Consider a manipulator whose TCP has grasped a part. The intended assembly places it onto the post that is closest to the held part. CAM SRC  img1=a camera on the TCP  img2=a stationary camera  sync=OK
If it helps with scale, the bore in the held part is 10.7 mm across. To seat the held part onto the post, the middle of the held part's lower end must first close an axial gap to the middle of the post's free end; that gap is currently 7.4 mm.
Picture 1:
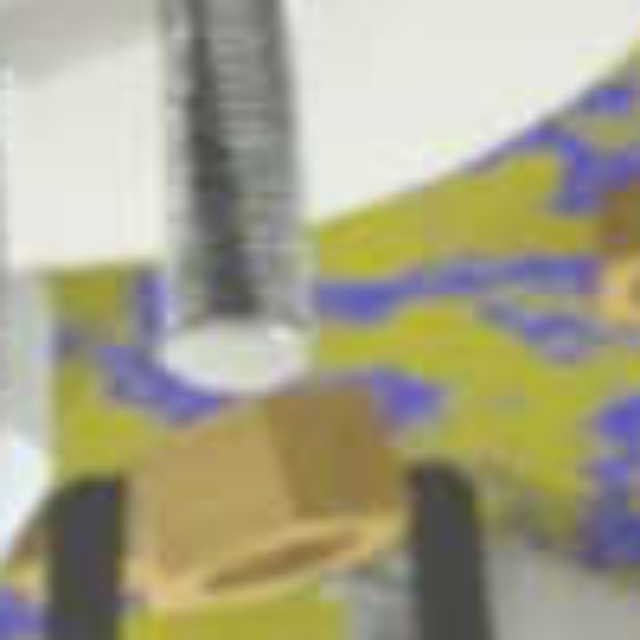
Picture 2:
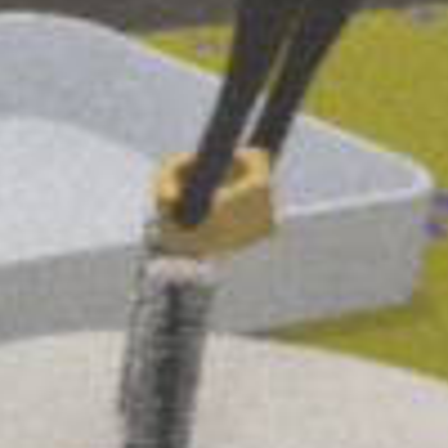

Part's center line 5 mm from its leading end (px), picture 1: [265, 510]
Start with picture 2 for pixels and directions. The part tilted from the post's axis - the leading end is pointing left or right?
Right
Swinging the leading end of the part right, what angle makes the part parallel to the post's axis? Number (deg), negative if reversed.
-15
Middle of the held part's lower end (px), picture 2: [218, 226]
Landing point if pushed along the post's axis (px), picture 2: [209, 277]
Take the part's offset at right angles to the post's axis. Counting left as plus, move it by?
3.8 mm
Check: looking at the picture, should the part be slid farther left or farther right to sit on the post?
Farther left
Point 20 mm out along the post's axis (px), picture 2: [205, 133]
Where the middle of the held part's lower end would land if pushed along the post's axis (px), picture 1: [237, 332]
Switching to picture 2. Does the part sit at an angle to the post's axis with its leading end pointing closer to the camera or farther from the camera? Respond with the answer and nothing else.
Farther
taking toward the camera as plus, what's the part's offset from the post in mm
+1.3 mm
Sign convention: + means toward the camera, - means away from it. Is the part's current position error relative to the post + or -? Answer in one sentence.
The error is +.
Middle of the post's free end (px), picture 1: [240, 361]
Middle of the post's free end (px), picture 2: [183, 269]
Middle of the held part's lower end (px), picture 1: [241, 436]
